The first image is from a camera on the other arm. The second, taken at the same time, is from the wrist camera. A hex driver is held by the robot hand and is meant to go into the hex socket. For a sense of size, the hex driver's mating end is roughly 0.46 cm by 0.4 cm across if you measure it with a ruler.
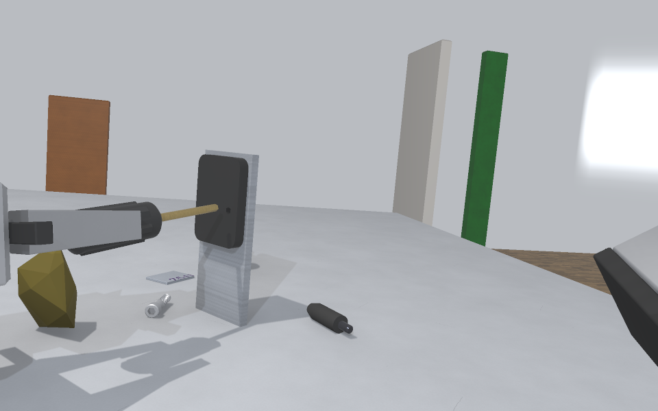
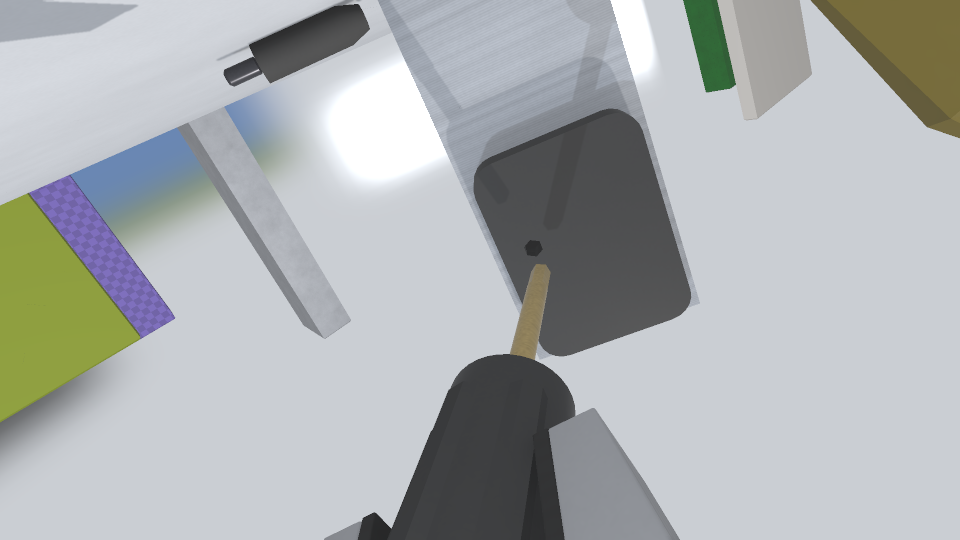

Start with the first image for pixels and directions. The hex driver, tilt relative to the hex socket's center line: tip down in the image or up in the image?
Up
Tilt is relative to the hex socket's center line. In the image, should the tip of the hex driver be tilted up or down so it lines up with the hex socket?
down
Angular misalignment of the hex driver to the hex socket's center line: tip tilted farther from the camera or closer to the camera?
Farther
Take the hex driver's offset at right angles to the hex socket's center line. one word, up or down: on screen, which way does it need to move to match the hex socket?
down
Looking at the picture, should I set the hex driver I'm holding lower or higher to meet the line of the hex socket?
lower
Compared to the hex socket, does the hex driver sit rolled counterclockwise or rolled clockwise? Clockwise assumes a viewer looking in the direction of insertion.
Counterclockwise
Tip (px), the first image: [215, 207]
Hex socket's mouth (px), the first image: [228, 210]
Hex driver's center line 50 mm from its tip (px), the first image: [152, 219]
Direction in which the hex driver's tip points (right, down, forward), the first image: [0.50, -0.12, 0.86]
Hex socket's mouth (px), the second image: [533, 248]
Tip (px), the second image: [541, 271]
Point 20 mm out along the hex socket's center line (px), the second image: [541, 282]
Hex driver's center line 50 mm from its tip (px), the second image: [513, 397]
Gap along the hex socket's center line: 9.8 mm
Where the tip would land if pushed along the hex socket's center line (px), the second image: [537, 255]
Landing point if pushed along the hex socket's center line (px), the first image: [228, 207]
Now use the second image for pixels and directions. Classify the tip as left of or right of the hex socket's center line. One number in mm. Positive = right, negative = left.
0.5
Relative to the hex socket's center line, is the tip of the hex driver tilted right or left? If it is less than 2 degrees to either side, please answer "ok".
Right
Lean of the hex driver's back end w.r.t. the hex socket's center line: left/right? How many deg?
Left, 10 degrees
